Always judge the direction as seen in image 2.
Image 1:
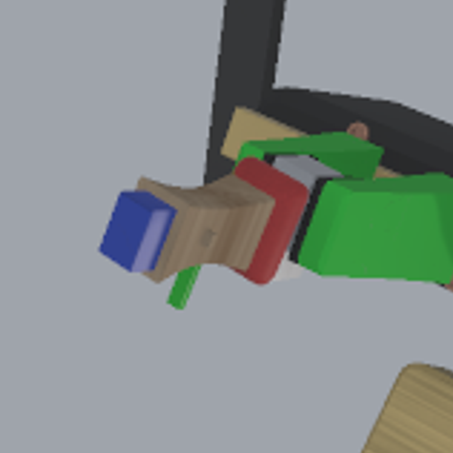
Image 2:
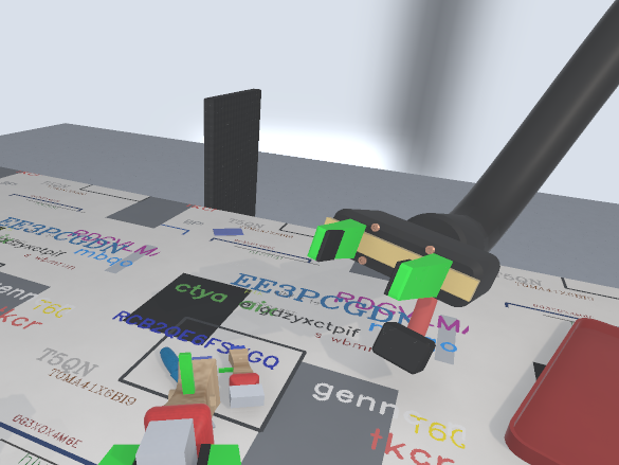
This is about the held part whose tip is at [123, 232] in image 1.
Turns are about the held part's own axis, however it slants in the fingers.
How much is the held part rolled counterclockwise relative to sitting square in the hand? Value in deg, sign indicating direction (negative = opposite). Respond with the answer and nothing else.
4
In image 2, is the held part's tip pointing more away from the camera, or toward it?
away
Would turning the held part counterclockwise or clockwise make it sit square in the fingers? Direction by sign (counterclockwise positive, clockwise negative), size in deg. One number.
-4
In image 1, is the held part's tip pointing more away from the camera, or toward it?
toward
